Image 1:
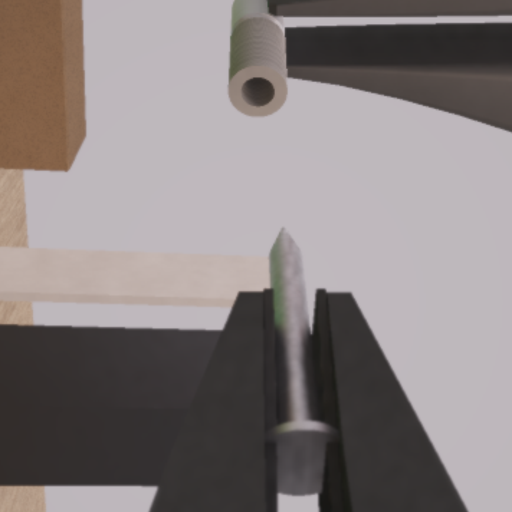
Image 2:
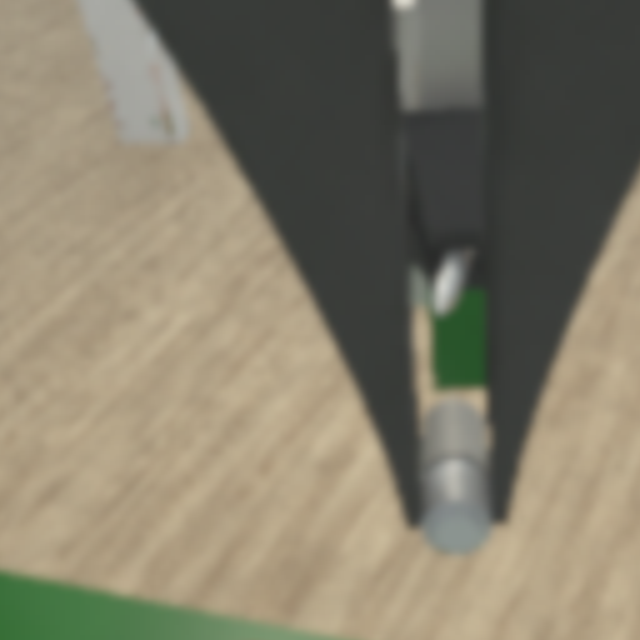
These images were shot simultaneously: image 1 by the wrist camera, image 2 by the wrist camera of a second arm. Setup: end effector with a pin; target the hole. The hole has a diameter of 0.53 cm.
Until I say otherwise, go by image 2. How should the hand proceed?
Swing the pin's back end 10° to the left, pivoting on its tip. Move the pin 1.9 mm to the right and 3.4 mm further from the camera. Then guide it straight in.
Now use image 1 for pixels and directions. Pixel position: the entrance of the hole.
x=257, y=92
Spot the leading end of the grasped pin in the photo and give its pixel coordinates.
x=283, y=229
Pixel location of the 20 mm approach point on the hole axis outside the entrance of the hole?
x=257, y=173
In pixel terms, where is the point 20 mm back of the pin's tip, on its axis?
x=290, y=325
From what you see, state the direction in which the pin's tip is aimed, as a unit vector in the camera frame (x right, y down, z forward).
[-0.03, -0.62, 0.79]
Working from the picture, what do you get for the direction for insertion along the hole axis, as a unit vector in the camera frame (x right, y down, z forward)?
[-0.01, -0.75, 0.66]
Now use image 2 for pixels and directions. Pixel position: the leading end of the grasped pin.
x=438, y=314
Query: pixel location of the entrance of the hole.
x=453, y=424
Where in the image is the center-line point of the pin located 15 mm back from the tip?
x=452, y=275
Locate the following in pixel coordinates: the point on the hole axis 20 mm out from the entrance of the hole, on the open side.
x=451, y=358
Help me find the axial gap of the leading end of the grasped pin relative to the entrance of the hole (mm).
29.4 mm
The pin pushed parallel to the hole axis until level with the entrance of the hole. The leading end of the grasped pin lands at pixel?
x=440, y=405
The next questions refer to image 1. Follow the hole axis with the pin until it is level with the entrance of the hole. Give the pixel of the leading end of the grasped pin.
x=279, y=102
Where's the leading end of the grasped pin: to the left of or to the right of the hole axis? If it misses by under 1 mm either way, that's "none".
right
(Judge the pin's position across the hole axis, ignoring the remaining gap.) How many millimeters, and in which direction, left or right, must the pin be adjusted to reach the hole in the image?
3.3 mm, left
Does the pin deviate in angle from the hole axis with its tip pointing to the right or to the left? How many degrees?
left, 1°
